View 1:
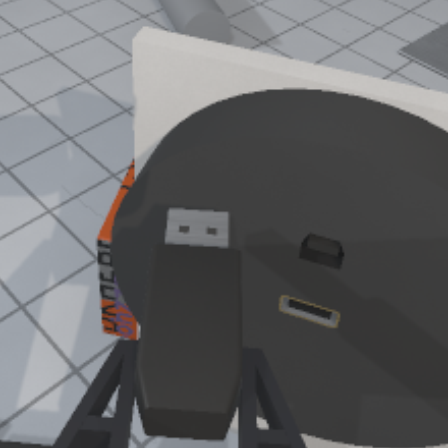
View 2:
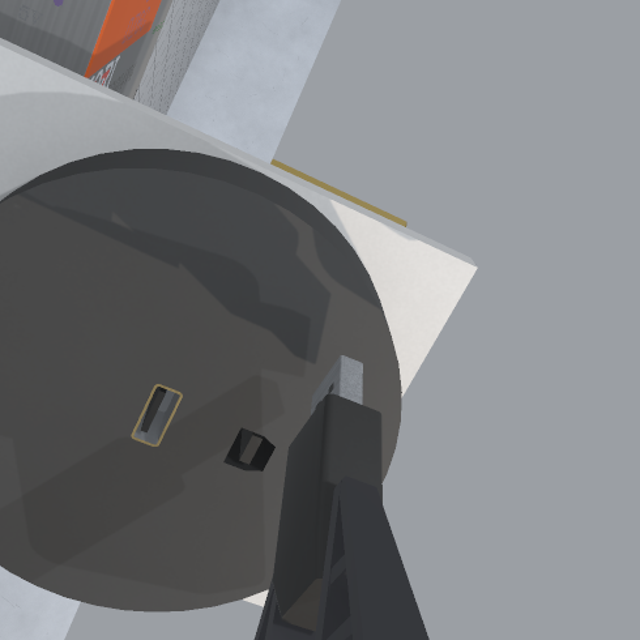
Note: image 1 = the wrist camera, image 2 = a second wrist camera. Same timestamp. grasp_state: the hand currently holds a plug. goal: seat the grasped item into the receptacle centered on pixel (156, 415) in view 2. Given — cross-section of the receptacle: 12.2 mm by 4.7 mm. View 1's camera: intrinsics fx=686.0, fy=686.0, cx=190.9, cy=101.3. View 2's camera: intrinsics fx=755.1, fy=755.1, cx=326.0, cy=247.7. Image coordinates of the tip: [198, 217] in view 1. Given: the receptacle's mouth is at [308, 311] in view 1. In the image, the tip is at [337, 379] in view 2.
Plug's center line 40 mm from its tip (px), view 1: [186, 404]
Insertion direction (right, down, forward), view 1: [0.35, -0.55, 0.76]
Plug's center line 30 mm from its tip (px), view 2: [328, 522]
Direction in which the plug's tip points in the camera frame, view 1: [0.05, -0.57, 0.82]
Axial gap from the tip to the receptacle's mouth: 6.6 mm
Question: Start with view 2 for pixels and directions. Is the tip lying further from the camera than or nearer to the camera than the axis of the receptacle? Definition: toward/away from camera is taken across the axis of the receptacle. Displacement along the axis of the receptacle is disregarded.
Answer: Nearer
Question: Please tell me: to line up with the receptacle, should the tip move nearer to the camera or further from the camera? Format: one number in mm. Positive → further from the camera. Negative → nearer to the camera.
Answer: 14.4
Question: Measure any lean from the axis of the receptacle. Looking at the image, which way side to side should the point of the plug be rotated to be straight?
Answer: Left
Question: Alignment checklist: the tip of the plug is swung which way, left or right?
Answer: right
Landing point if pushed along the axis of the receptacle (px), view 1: [209, 195]
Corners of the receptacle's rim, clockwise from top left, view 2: [157, 385], [180, 394], [156, 445], [133, 436]
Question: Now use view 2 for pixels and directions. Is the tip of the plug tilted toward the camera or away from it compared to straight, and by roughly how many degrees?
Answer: Toward the camera, 16.7°
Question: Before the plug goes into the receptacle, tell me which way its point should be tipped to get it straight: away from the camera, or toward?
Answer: Away
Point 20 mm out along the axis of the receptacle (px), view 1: [286, 390]
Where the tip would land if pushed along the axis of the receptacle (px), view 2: [334, 362]
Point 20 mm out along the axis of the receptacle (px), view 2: [137, 479]
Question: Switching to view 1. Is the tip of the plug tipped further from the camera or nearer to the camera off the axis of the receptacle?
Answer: Further
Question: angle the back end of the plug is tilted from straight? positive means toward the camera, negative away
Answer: +4.2°
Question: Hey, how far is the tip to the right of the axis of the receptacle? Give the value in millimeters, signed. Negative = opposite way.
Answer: -28.1
